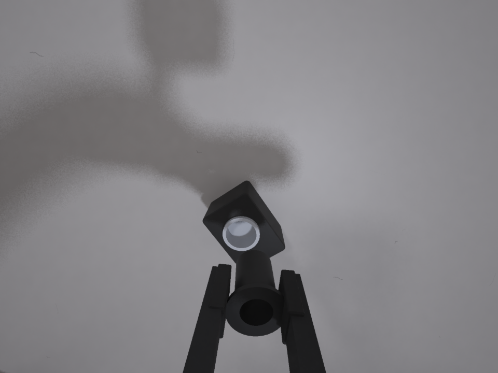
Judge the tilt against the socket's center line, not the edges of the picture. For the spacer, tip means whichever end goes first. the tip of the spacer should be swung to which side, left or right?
right

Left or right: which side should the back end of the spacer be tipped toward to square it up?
Left

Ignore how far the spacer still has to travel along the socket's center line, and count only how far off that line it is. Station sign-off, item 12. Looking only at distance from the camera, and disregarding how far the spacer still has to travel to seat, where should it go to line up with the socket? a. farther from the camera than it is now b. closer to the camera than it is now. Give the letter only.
a

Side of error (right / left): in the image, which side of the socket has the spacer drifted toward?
Right
